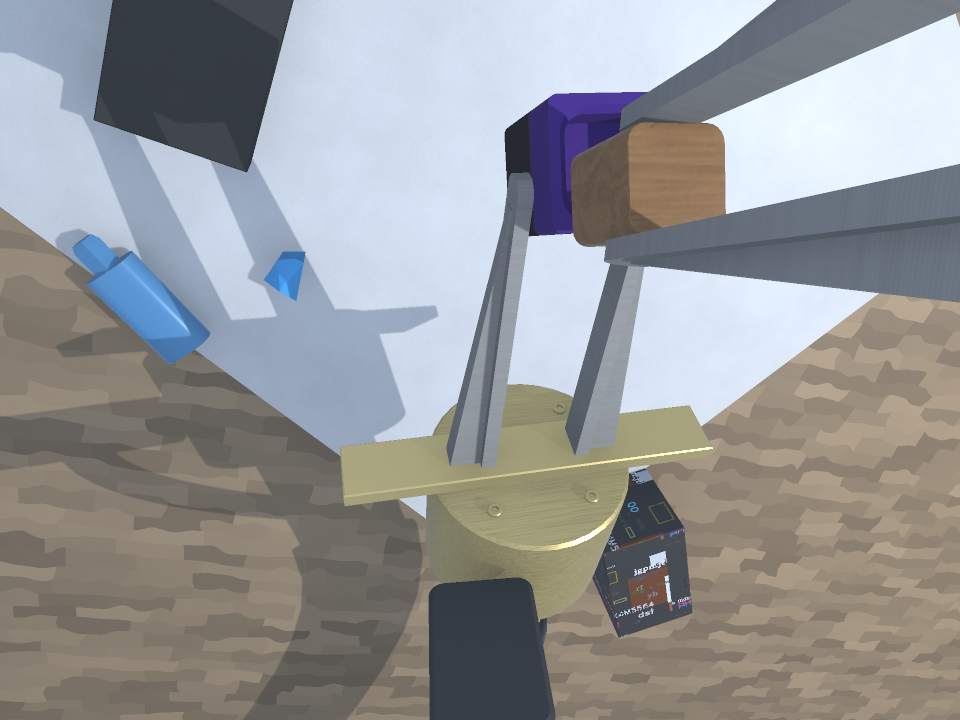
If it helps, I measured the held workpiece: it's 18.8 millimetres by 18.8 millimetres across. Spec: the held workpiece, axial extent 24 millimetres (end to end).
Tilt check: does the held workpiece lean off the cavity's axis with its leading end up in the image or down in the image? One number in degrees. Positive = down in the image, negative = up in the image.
3
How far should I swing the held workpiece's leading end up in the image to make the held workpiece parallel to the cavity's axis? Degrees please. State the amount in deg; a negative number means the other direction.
3
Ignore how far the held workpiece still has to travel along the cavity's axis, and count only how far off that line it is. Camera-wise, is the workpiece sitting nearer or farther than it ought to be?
nearer
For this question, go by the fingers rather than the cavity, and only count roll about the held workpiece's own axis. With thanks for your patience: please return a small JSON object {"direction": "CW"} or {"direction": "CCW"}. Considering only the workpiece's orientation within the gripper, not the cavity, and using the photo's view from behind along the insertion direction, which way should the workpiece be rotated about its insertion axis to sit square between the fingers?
{"direction": "CW"}
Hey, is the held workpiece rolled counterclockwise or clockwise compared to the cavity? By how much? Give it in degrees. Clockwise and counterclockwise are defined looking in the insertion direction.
2 degrees clockwise
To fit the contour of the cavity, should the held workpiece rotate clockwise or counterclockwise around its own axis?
counterclockwise
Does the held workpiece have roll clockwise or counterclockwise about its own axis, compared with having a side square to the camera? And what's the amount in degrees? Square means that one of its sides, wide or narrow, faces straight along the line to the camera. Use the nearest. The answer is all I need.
15 degrees clockwise
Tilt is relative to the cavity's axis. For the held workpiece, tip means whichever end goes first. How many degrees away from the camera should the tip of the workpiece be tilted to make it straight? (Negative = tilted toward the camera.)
5°
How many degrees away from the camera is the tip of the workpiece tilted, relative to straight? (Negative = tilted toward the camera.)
-5°
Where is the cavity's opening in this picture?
(613, 162)
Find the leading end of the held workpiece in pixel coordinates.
(613, 199)
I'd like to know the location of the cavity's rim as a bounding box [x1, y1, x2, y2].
[566, 110, 659, 214]
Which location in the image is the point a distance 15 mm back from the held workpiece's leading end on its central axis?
(651, 187)
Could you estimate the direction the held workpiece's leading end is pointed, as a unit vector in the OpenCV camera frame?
[-0.27, -0.08, 0.96]
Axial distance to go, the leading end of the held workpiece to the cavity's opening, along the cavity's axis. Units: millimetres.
7 mm
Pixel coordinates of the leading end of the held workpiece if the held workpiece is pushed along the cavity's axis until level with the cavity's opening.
(601, 202)
